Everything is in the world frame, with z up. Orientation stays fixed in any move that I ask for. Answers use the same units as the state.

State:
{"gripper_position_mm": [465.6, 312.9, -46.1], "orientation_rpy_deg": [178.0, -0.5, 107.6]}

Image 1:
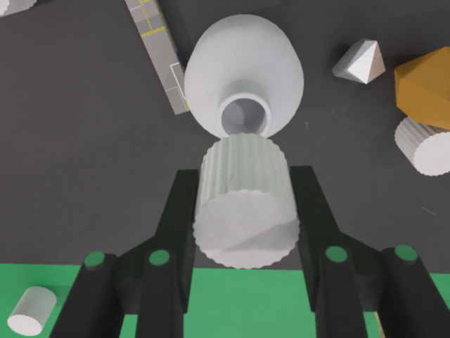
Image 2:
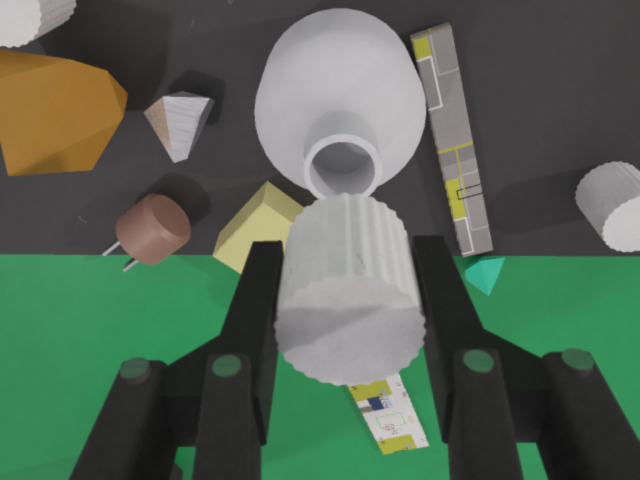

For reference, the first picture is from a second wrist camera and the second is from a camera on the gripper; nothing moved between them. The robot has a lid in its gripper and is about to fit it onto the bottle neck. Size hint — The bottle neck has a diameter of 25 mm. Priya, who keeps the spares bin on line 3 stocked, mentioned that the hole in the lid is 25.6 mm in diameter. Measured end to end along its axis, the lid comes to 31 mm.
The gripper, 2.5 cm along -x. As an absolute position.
[440.6, 312.9, -46.1]
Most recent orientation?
[178.0, -0.5, 107.6]
